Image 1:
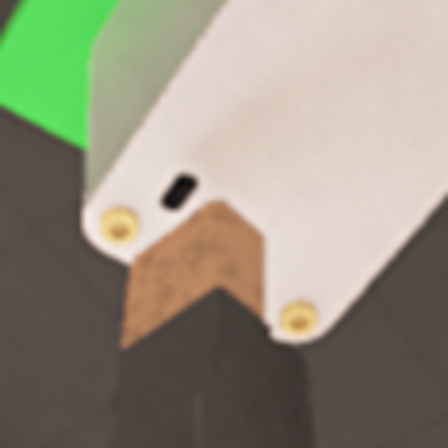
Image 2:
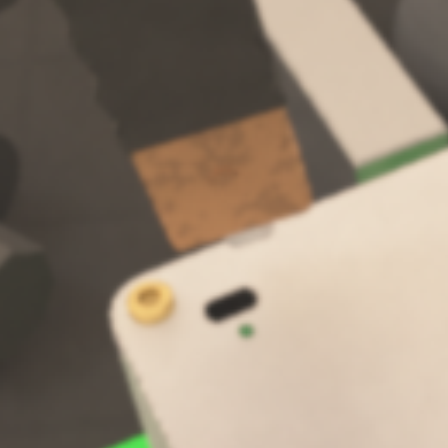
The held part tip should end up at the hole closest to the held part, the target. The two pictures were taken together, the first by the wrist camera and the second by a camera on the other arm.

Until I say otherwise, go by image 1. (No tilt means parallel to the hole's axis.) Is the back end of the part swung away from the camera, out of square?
Yes

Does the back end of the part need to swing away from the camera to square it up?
No

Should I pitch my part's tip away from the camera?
Yes.

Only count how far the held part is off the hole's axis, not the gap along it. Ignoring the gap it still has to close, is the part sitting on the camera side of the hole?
Yes

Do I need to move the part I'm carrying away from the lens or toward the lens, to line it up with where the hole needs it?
I need to move it away from the lens.

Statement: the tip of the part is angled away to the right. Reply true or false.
true

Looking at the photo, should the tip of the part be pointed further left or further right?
It should be pointed further left.

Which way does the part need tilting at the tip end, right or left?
Left

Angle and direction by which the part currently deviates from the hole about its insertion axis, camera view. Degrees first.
14° clockwise

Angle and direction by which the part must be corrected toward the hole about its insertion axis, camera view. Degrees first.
14° counterclockwise

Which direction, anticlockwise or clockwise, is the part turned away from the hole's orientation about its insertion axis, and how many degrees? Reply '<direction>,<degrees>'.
clockwise,14

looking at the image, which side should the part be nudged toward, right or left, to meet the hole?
left

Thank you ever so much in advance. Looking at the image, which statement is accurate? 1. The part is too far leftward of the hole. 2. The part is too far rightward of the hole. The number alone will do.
2
